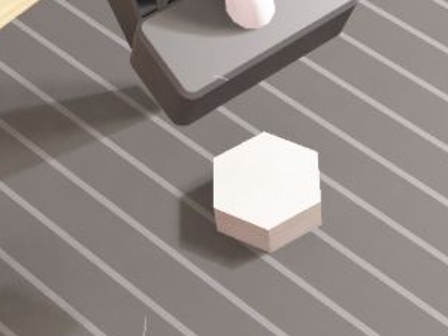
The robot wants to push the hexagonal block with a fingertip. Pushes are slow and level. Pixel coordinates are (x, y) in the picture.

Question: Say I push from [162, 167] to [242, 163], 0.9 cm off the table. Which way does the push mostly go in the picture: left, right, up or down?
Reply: right

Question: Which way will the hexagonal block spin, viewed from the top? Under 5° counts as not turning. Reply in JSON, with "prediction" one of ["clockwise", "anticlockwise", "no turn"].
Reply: {"prediction": "clockwise"}
